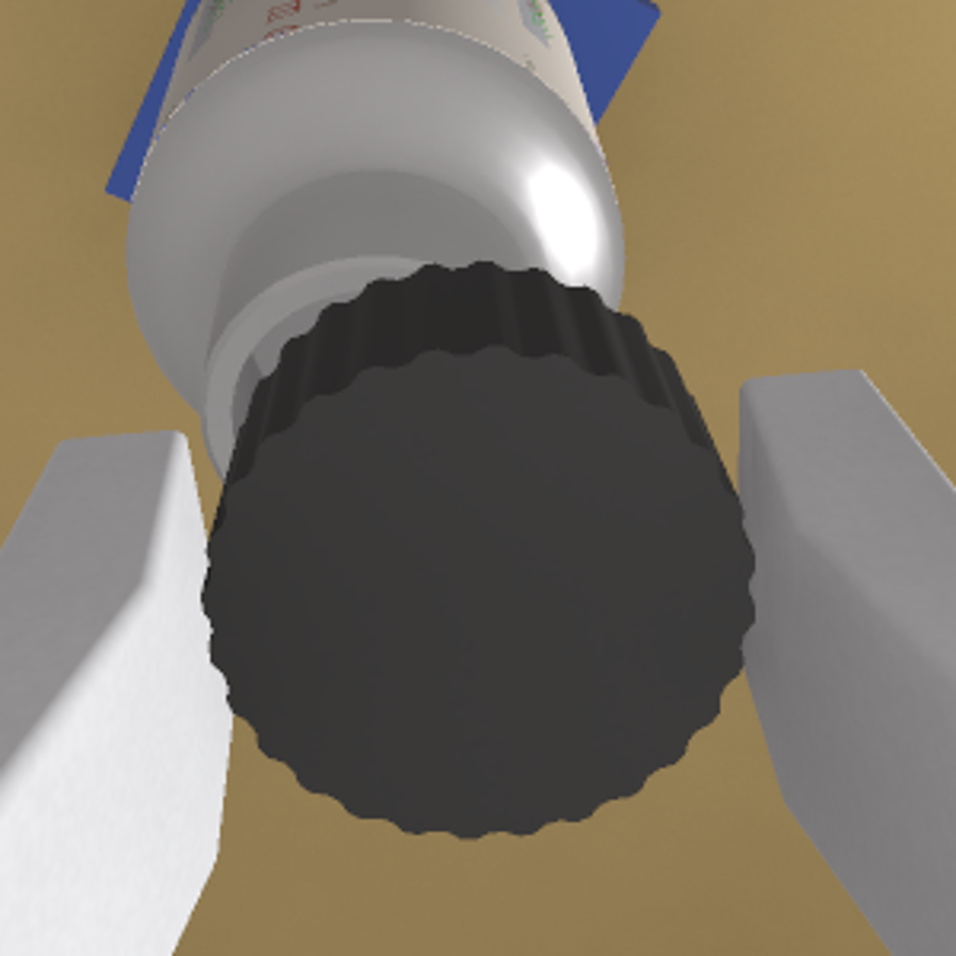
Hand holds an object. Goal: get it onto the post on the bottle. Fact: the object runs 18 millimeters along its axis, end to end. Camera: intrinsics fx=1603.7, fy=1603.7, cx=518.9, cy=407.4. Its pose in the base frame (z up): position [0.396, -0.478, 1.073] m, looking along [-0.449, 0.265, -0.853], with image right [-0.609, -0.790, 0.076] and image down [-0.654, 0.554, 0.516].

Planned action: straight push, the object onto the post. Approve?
No. Tilt the object's tail end 10 deg away from the camera, pivoting on its leading end. Move the object 6.8 mm left and 2.6 mm away from the camera. Then guide it straight on.
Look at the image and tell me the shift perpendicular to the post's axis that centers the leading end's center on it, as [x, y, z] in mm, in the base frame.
[2.0, 7.0, 0.0]
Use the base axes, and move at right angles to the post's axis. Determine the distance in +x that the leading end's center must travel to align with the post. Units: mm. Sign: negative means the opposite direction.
+2.0
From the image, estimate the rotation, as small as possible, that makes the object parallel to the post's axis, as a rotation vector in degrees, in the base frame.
[-5, -8, 0]
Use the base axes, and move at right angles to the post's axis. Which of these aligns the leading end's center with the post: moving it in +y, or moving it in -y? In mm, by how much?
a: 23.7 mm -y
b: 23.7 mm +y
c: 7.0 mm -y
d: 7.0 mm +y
d
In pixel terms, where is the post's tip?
(379, 420)
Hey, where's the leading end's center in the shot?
(472, 490)
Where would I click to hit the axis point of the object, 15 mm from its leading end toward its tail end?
(480, 589)
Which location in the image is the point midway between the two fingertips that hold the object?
(476, 546)
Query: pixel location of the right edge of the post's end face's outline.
(548, 412)
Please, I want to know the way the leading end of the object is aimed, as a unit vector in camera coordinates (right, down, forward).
[-0.06, -0.37, 0.93]
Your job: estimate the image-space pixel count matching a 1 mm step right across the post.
12.6
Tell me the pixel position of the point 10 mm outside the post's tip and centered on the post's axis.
(379, 490)
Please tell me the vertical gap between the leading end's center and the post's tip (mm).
14.5 mm
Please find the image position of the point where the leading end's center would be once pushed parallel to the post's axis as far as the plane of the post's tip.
(463, 388)
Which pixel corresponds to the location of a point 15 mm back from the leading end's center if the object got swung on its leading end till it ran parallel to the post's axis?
(484, 622)
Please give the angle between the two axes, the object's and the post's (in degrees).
10 deg
